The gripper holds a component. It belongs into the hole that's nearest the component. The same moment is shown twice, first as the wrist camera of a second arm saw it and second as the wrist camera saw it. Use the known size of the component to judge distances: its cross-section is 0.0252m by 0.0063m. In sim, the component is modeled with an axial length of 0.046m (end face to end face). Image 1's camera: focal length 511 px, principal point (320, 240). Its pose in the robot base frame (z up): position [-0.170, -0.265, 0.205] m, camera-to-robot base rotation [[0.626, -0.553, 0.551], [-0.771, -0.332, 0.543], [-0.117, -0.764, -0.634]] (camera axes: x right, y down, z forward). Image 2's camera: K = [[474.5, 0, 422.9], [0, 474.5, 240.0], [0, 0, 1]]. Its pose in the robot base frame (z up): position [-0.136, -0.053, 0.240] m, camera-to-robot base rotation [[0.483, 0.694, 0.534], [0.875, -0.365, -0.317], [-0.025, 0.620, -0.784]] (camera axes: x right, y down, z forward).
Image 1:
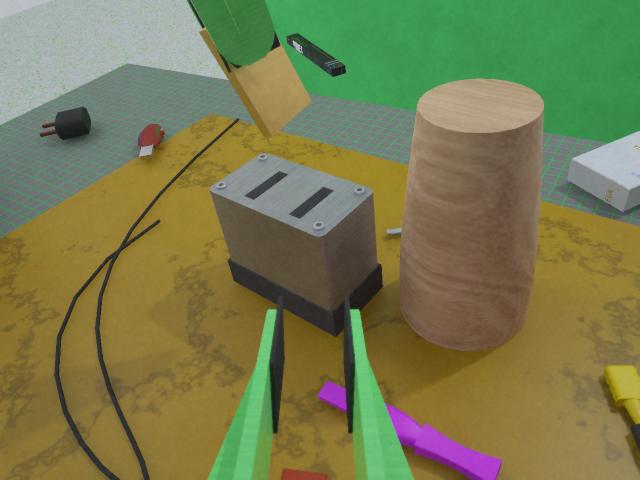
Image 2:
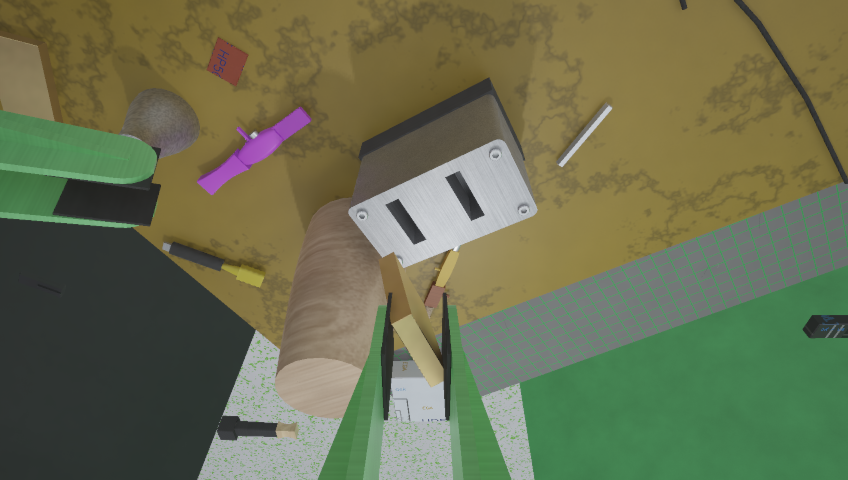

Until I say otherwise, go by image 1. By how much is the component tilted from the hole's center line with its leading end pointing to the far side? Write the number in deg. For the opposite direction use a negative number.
-6.1
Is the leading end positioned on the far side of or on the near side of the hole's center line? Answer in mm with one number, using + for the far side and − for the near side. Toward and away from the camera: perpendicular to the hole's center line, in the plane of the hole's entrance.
-0.5
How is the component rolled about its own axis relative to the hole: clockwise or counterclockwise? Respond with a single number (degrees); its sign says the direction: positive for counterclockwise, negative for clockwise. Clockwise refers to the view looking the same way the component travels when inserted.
-3.7
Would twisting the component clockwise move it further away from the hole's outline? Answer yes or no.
Yes
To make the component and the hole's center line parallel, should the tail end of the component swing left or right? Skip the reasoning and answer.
right
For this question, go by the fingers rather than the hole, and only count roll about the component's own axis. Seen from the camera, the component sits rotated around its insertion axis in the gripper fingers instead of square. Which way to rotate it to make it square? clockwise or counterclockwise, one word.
clockwise
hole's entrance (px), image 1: (311, 202)
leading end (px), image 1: (288, 119)
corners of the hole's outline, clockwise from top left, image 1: (288, 214), (323, 186), (334, 190), (299, 218)
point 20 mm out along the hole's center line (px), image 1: (306, 165)
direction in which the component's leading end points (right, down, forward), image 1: [0.46, 0.72, 0.52]
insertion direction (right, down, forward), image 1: [0.12, 0.76, 0.63]
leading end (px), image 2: (401, 282)
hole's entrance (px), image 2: (406, 222)
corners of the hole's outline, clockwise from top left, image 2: (385, 204), (398, 198), (426, 239), (413, 244)
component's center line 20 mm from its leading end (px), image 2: (409, 307)
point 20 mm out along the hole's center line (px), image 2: (403, 250)
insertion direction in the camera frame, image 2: [0.02, -0.62, 0.78]
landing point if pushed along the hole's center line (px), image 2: (407, 214)
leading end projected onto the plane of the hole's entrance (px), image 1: (302, 204)
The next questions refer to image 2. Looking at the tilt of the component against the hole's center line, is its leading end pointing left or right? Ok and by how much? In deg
9.1° left
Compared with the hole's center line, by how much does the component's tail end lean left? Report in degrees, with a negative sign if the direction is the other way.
-9.1
